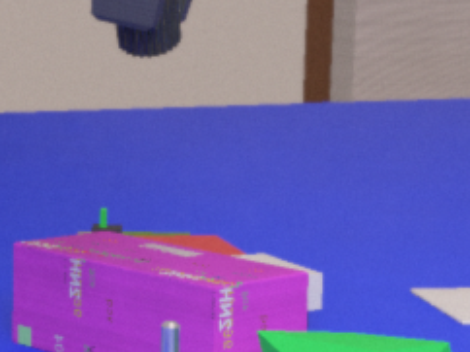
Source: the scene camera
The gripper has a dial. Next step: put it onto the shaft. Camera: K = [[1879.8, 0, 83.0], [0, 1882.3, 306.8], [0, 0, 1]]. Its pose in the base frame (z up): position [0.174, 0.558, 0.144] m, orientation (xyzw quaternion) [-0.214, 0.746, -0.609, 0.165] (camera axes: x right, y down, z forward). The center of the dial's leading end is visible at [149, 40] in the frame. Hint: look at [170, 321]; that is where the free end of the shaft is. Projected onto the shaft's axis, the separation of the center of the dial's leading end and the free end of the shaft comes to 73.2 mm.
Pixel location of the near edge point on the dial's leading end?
[151, 56]
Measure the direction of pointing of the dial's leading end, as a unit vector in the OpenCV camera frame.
[0.12, 0.76, 0.64]
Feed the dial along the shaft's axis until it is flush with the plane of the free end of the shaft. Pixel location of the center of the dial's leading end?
[143, 324]
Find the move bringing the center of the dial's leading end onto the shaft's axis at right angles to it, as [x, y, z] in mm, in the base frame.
[-4.2, -7.0, 0.0]
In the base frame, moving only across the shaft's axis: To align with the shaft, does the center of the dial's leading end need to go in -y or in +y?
-y
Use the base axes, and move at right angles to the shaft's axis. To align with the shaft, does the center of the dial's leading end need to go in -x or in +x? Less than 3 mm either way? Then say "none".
-x
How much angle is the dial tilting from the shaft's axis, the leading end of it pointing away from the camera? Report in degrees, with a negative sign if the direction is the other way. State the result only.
28
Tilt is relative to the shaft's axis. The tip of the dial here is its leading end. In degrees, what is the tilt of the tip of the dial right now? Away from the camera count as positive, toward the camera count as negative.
+28°
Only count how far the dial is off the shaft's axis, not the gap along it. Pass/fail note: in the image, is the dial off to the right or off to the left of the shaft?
Off to the left
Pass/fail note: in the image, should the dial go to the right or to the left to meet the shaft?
To the right
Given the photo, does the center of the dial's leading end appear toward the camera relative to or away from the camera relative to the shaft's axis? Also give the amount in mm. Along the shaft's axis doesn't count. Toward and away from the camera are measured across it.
Unclear from this view: somewhere between 10.0 mm toward and 1.0 mm away. I'd look again from closer, or from another side.
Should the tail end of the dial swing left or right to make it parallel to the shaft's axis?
Right
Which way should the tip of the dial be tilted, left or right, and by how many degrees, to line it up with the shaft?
Left, 7 degrees
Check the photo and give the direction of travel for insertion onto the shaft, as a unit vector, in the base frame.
[0.00, 0.00, -1.00]
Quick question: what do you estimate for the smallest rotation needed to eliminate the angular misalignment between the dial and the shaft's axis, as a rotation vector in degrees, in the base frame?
[28, 8, 0]
